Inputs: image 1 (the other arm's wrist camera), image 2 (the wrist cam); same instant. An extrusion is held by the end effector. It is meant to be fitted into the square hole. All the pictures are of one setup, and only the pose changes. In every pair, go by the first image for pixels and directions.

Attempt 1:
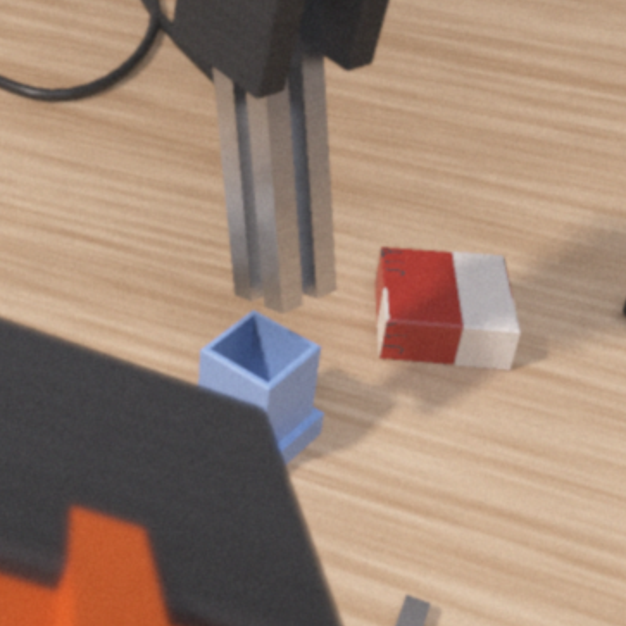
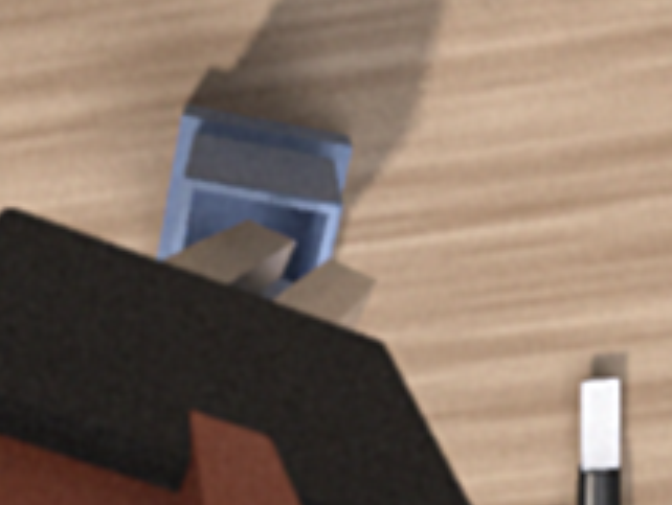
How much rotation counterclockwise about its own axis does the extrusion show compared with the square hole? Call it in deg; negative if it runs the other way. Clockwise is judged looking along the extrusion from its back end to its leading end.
-11
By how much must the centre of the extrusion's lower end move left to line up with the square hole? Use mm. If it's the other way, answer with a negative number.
3.9
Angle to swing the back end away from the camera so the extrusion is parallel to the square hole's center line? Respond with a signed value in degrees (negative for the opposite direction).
-15
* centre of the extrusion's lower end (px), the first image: [285, 292]
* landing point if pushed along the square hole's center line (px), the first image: [278, 352]

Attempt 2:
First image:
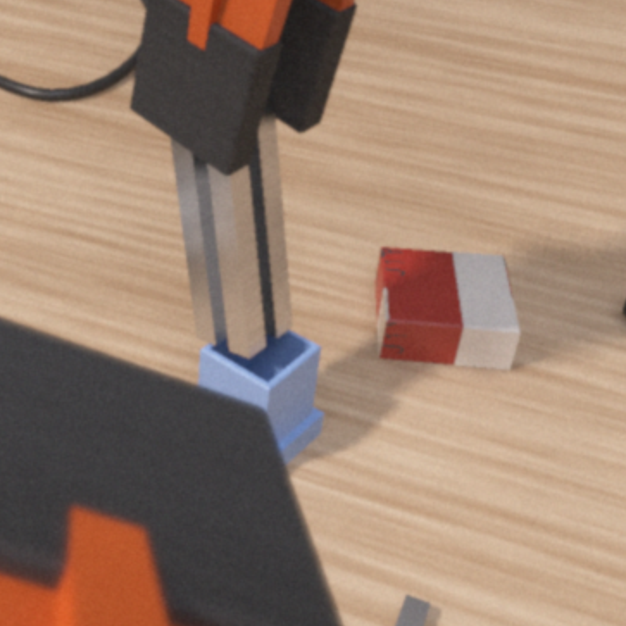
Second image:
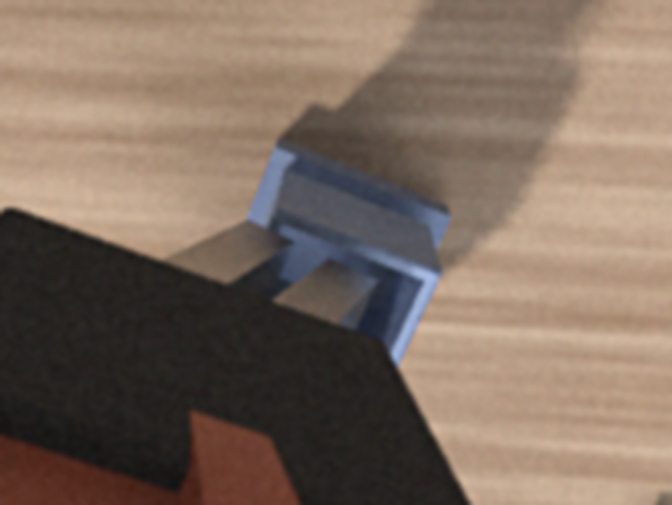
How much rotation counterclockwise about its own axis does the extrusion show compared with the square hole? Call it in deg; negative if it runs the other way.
-1
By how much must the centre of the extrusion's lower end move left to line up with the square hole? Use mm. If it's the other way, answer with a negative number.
-3.9
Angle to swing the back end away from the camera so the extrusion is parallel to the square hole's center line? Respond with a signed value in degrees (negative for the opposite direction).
-8
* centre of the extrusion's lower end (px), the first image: [244, 332]
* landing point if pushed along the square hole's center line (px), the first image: [244, 339]

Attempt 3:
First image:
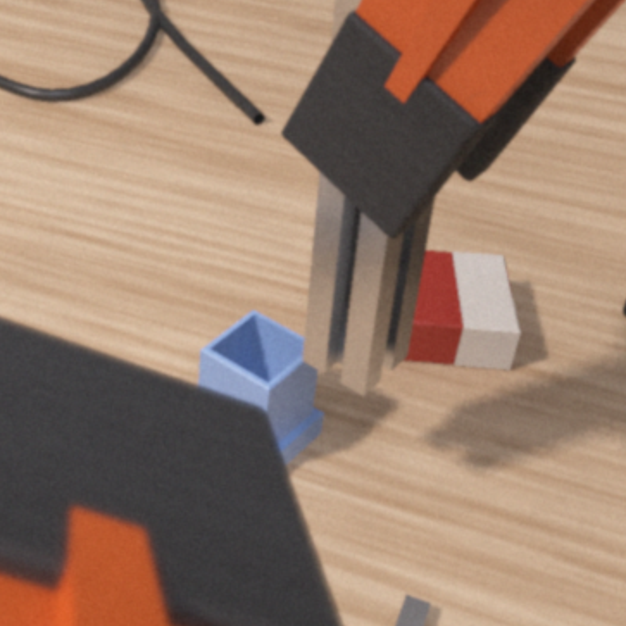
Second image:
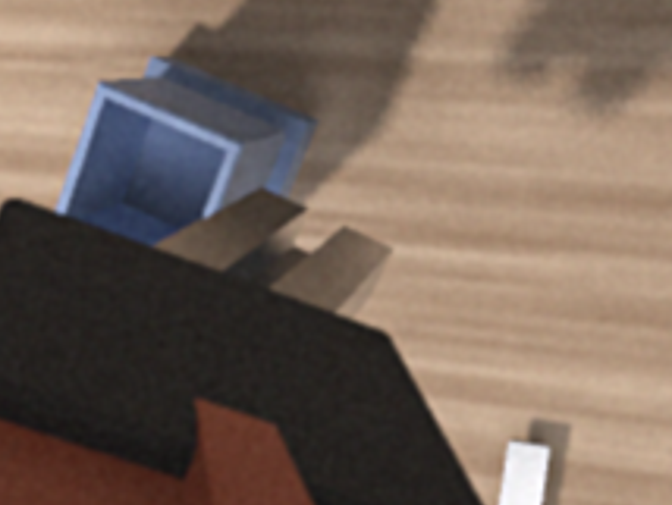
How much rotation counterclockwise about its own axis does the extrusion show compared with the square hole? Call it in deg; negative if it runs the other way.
-1
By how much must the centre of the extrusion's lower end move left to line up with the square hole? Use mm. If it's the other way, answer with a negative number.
19.6
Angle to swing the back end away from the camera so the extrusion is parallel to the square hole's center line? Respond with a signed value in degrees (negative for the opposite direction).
2
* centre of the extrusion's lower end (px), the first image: [354, 358]
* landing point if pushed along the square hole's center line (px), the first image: [348, 395]

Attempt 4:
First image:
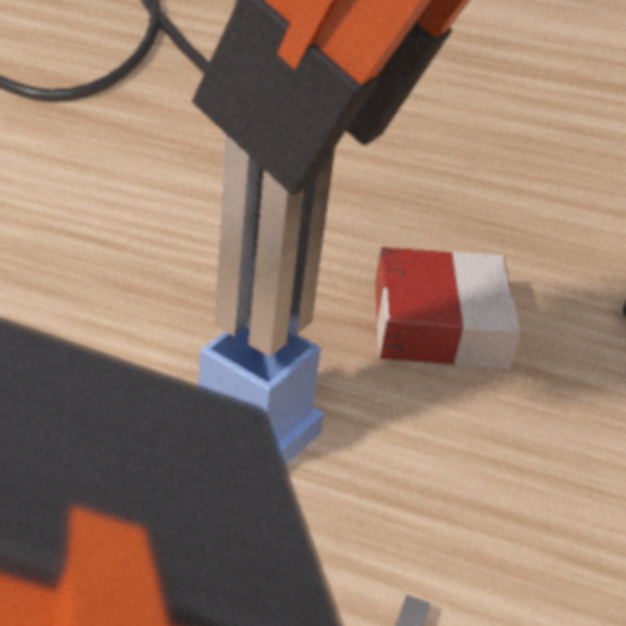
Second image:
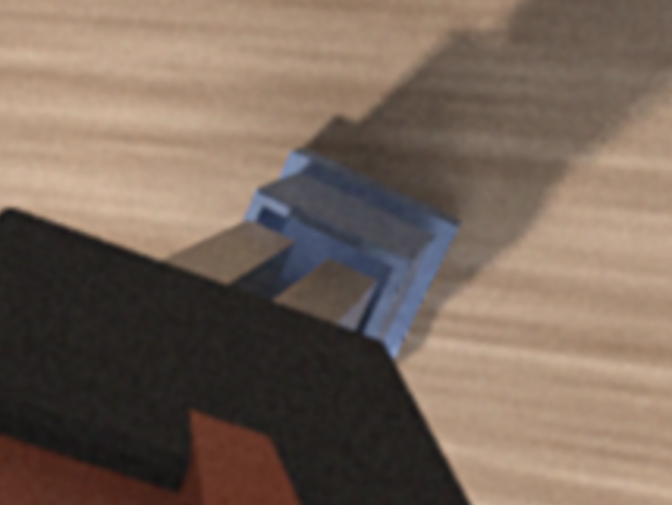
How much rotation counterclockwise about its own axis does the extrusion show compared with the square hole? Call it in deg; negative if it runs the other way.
0
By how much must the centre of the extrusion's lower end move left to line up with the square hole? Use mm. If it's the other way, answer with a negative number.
0.0
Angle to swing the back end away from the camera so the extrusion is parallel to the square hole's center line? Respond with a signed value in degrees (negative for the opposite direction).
0
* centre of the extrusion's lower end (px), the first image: [263, 323]
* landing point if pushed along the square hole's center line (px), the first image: [261, 347]

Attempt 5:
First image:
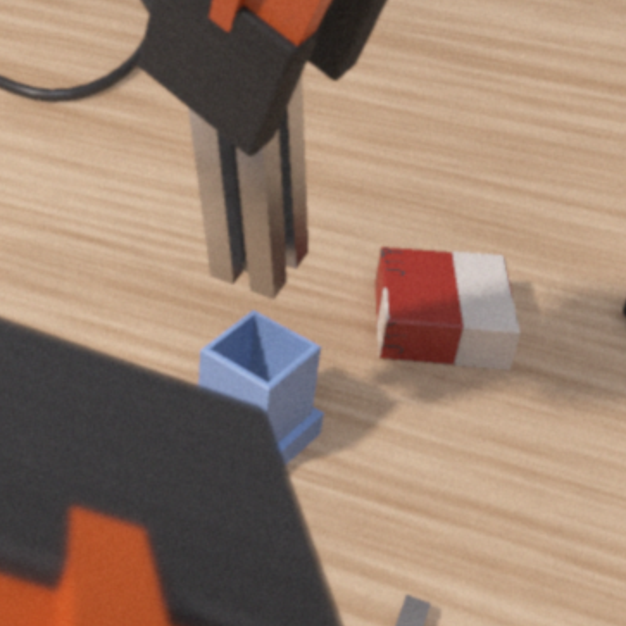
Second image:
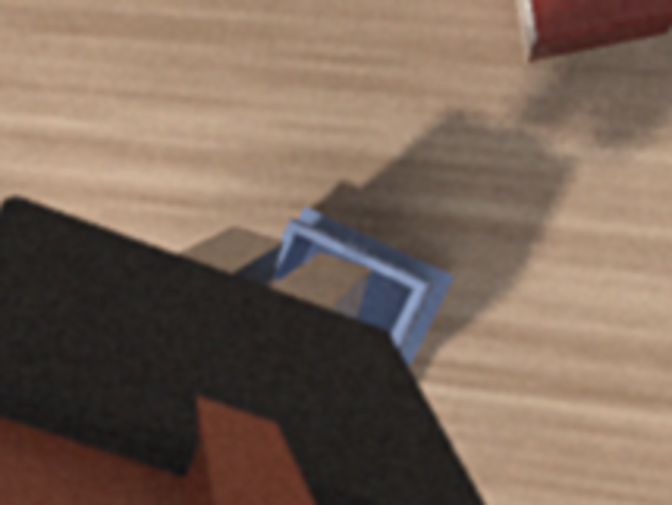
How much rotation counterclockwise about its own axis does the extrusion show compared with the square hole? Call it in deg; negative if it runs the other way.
8
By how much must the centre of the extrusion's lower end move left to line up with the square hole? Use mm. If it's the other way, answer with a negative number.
-1.9
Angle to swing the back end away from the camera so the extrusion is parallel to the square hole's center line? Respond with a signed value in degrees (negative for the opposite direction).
9
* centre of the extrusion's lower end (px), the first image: [259, 264]
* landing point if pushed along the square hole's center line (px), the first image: [252, 342]

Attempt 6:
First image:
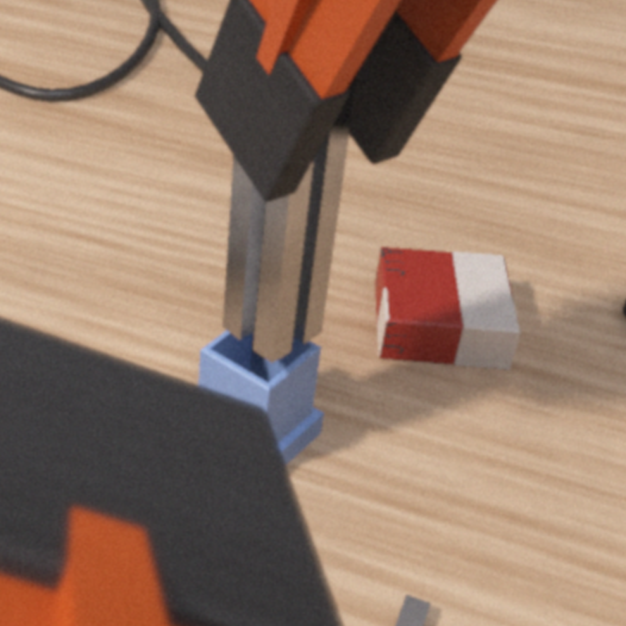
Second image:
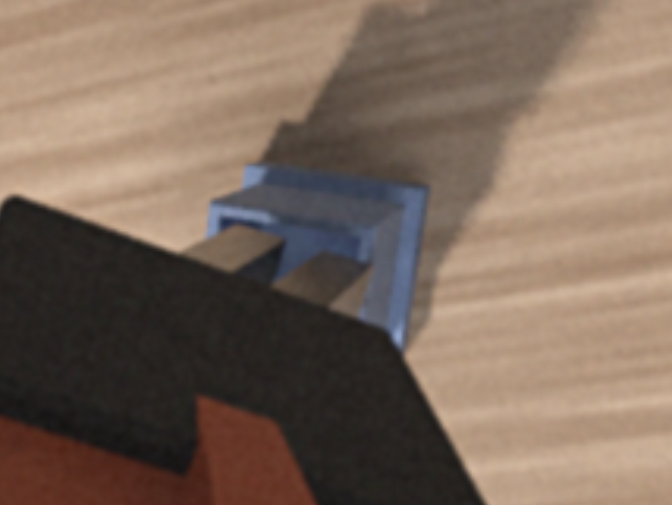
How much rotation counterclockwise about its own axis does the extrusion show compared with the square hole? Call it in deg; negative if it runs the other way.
-8
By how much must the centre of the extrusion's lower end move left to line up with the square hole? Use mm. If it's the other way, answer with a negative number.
1.9
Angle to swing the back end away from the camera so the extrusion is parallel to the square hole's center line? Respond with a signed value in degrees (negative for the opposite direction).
0
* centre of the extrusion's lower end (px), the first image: [271, 329]
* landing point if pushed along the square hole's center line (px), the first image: [269, 352]
